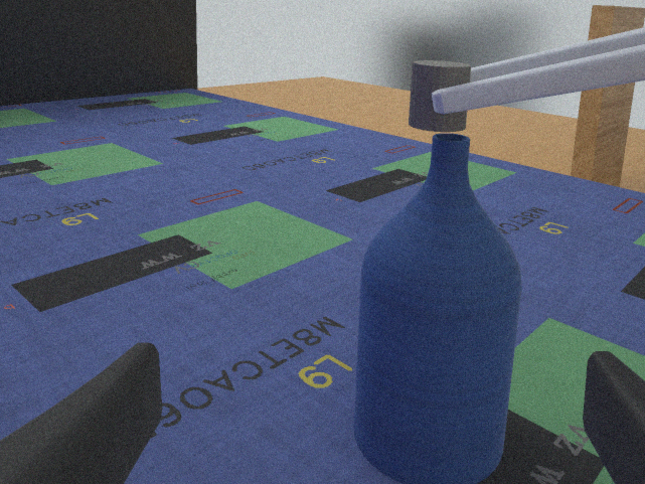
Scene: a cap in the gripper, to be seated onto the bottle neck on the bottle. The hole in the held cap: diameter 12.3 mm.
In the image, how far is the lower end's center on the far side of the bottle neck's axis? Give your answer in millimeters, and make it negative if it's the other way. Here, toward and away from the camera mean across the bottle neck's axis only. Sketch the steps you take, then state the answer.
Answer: Lower end at (436, 125), bottle neck at (451, 137)
Gap along the axis ≈ 4.7 mm
Pushed straight on, it lands at (435, 141)
Its miss has a component of 5.4 px towards the camera
Scale that way ≈ 0.74 px/mm
Offset = 5.4 / 0.74 = 7.3 mm
So: -7.3

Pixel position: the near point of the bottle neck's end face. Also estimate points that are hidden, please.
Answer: (451, 141)

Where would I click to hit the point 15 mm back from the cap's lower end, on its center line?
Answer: (440, 75)

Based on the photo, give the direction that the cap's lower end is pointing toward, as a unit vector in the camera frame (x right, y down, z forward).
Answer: [-0.04, 0.98, 0.22]

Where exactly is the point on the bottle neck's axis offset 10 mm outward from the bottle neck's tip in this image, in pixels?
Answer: (453, 105)

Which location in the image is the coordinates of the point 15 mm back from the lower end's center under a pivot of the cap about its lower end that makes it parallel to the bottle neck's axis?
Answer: (440, 75)
